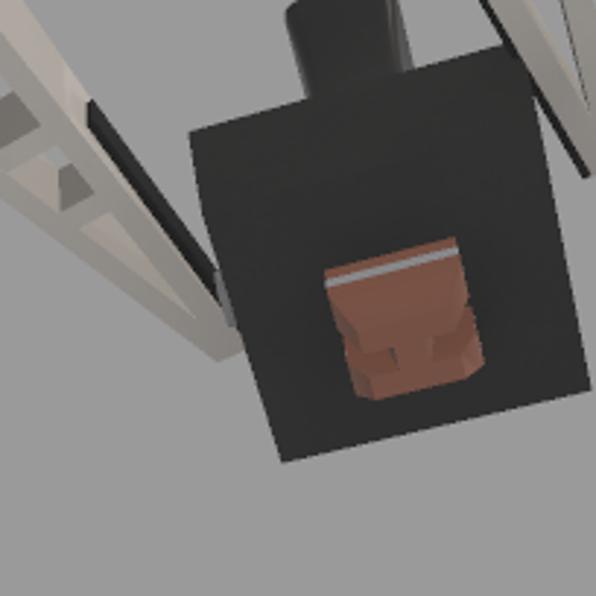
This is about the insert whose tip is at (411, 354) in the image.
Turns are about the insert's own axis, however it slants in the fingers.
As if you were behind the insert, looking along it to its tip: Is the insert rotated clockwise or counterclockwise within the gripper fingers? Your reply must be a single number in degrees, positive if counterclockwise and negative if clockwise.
15
